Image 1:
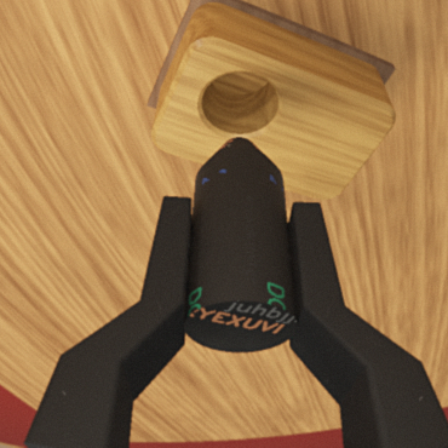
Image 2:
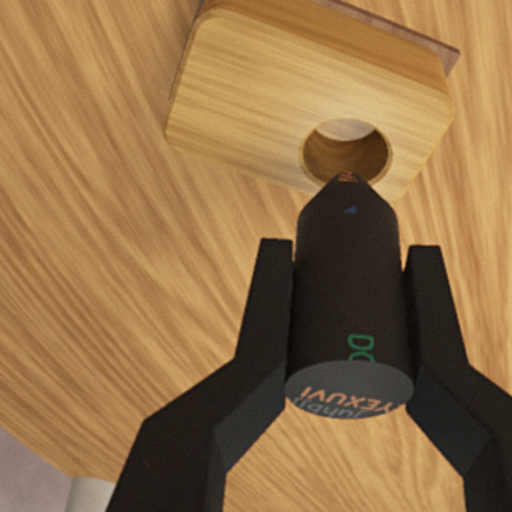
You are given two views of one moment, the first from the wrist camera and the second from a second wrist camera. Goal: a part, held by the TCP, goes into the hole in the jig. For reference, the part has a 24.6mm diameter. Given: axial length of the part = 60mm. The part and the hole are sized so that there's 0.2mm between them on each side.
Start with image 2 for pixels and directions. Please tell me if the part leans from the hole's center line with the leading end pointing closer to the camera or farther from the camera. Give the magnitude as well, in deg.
0 deg
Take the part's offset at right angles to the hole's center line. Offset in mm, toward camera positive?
3.6 mm
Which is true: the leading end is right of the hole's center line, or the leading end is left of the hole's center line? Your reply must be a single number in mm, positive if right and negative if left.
0.4
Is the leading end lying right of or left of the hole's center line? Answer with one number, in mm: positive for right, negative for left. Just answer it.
0.4
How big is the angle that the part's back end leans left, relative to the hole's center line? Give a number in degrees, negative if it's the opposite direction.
0
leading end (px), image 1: [239, 149]
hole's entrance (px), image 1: [240, 106]
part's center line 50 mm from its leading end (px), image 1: [240, 292]
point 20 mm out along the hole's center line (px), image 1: [240, 147]
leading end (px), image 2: [347, 186]
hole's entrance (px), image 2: [345, 157]
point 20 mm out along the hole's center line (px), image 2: [345, 205]
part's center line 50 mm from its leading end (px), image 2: [348, 349]
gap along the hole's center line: 16.5 mm
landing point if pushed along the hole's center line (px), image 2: [346, 147]
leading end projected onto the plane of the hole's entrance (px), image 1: [238, 115]
